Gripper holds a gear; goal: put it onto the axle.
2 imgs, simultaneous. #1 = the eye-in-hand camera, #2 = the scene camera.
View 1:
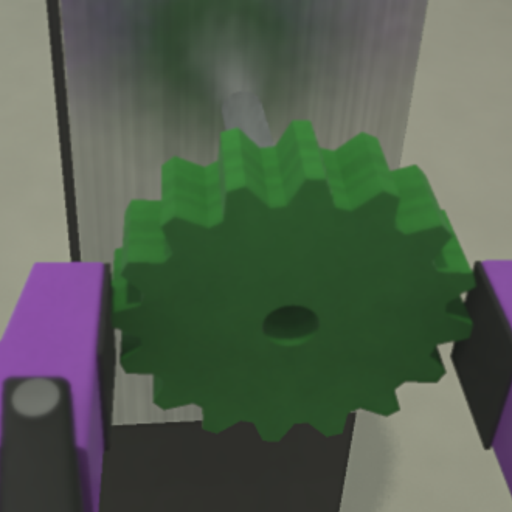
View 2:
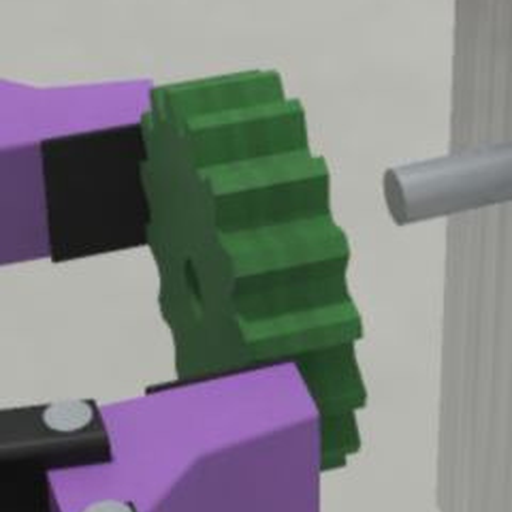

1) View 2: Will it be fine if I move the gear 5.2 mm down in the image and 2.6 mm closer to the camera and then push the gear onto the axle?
No. That move goes the wrong way. Swing the gear's tail end 3° closer to the camera, pivoting on its leading end. Shift the gear 5.2 mm up in the image and 2.6 mm closer to the camera. Then slide it straight on.
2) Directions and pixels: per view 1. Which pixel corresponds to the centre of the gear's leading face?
[279, 260]
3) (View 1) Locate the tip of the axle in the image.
[260, 177]
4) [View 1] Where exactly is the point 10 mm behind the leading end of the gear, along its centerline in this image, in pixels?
[288, 314]
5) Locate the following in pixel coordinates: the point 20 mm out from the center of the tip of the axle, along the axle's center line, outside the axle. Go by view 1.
[285, 271]
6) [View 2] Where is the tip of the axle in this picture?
[394, 197]
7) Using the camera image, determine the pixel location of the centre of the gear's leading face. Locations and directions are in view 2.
[300, 267]
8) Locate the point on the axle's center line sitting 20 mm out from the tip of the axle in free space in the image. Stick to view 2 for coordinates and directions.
[222, 236]
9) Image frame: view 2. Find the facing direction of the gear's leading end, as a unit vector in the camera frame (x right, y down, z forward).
[0.91, -0.19, 0.38]
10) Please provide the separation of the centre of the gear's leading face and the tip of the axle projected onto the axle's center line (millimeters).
11.5 mm
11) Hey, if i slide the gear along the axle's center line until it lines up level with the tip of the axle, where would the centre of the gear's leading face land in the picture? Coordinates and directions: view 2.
[397, 244]
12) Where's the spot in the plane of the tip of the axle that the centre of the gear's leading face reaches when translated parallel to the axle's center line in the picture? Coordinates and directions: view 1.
[266, 209]
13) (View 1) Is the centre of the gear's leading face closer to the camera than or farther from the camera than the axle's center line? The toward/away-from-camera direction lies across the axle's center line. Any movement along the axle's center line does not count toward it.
Farther
